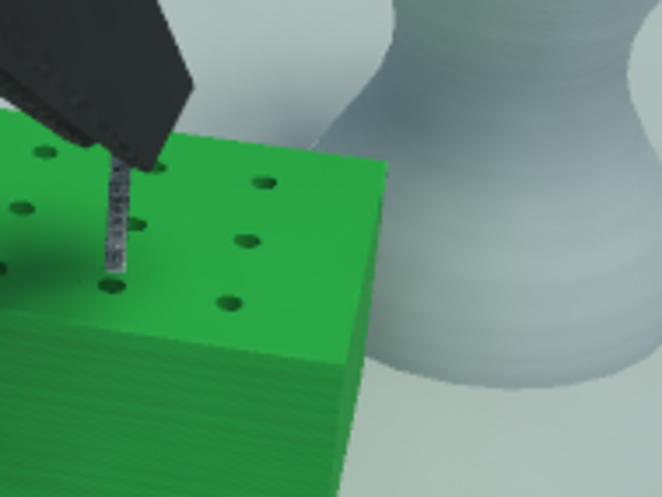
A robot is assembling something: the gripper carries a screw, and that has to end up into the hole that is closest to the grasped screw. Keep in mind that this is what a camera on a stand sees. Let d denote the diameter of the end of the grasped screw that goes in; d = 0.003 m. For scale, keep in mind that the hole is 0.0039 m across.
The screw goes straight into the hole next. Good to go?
Yes. It's lined up and straight, so push it straight in.

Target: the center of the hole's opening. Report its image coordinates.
[111, 285]

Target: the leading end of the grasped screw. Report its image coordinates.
[114, 268]

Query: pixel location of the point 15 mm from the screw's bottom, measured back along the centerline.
[120, 175]

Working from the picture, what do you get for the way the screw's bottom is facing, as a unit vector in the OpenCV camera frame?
[-0.02, 0.85, 0.53]

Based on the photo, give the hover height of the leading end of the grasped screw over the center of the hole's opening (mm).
2.9 mm

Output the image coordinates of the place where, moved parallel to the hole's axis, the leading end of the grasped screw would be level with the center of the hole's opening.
[113, 286]
